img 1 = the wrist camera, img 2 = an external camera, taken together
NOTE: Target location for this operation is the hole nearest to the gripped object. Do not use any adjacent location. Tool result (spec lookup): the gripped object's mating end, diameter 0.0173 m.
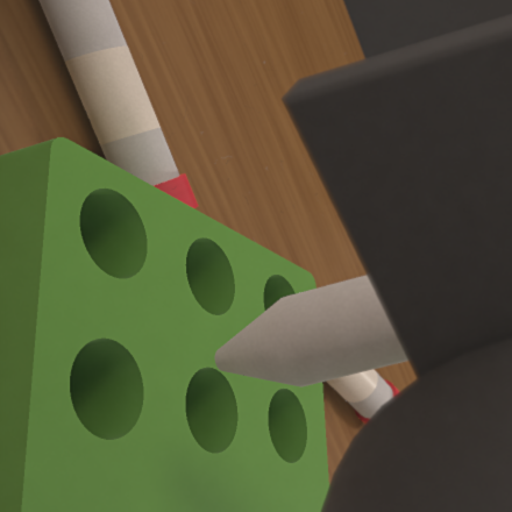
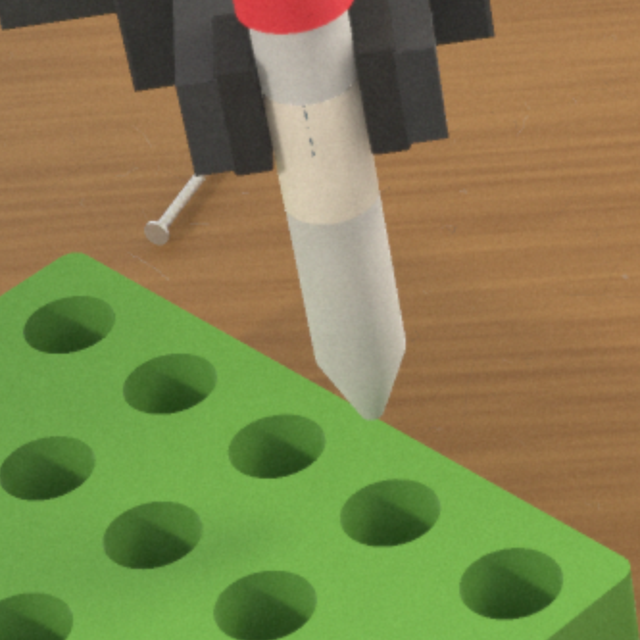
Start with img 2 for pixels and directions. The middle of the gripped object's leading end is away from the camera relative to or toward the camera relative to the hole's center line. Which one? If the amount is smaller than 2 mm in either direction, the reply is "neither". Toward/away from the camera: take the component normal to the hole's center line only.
neither
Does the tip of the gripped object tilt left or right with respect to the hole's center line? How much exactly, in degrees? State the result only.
0°
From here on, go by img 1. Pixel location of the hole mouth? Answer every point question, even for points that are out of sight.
[108, 388]
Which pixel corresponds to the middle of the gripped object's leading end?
[221, 360]
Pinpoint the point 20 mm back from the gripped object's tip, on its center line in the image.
[316, 335]
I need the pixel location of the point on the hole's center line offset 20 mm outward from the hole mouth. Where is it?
[199, 364]
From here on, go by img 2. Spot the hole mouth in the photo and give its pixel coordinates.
[390, 512]
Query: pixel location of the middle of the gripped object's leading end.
[372, 412]
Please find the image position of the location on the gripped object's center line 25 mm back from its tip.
[353, 310]
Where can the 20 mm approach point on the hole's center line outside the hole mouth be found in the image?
[375, 435]
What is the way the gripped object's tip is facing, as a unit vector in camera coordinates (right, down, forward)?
[0.12, 0.76, 0.64]
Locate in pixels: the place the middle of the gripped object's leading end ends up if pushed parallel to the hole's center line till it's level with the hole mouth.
[390, 510]
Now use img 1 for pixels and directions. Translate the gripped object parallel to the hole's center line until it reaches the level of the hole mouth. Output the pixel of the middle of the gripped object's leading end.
[107, 389]
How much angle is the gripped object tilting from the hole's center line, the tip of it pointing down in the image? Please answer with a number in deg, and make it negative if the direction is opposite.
0
